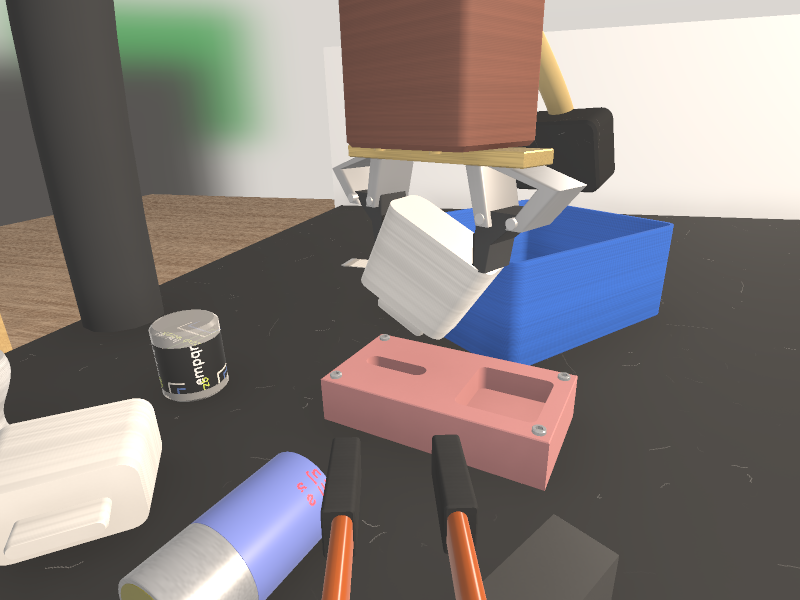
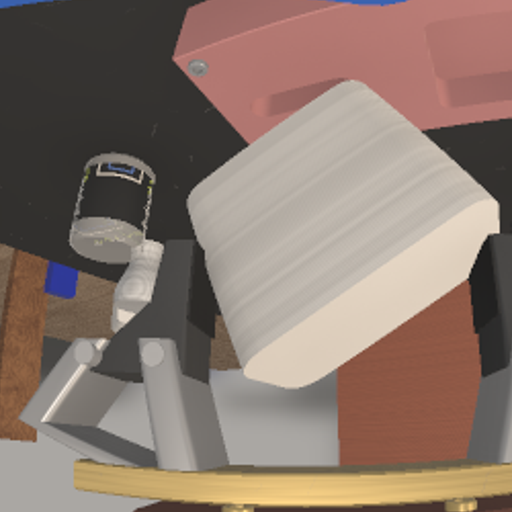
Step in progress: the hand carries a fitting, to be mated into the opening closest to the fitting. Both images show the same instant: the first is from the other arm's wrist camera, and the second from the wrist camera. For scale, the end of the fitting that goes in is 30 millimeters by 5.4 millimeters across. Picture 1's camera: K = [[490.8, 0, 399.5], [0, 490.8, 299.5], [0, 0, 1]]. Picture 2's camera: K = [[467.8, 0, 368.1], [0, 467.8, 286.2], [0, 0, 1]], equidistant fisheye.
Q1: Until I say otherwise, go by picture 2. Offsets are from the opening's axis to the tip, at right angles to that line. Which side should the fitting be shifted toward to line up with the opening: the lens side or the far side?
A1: the far side

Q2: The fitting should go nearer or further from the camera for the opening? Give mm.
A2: Further, 8.2 mm.

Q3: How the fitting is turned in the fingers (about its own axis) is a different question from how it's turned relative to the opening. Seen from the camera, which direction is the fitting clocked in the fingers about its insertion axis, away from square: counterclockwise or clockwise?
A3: counterclockwise

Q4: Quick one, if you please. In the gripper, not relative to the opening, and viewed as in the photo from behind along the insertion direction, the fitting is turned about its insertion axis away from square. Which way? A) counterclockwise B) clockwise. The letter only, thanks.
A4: A

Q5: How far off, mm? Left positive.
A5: 7.6 mm

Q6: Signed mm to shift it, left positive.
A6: -7.6 mm

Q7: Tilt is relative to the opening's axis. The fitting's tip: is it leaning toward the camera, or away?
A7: away

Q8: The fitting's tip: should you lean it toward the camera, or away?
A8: toward

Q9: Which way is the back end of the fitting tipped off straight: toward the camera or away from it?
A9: The back end is tipped toward the camera.

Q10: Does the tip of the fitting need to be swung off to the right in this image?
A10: Yes.

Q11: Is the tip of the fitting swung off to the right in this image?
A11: No.
